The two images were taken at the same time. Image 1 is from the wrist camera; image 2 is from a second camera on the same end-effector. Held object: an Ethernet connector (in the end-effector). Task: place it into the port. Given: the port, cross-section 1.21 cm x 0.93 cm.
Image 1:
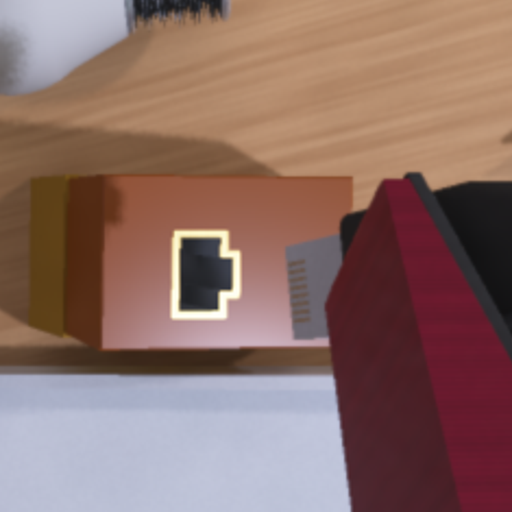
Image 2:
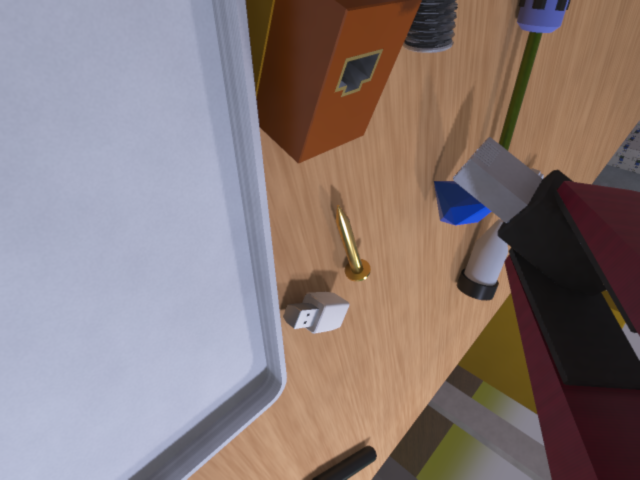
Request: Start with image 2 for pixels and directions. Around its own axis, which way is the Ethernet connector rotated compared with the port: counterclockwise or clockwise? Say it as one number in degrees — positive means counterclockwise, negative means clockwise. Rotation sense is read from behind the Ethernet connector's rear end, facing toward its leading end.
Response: +1
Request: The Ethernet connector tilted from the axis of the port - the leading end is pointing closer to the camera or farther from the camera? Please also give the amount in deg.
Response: 13° closer
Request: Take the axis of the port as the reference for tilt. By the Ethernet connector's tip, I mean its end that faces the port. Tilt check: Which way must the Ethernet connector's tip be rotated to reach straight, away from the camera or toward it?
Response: The tip must be rotated 13° away from the camera.
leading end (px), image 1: [311, 292]
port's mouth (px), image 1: [199, 274]
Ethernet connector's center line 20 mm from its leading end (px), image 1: [429, 273]
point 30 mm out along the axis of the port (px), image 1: [292, 289]
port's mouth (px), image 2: [359, 70]
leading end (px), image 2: [470, 157]
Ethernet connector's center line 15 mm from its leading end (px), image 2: [525, 201]
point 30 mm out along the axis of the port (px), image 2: [452, 144]
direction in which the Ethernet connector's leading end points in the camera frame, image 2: [-0.75, -0.65, 0.11]
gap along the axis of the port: 35.1 mm
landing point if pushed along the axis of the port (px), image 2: [359, 69]
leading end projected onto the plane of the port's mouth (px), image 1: [198, 274]
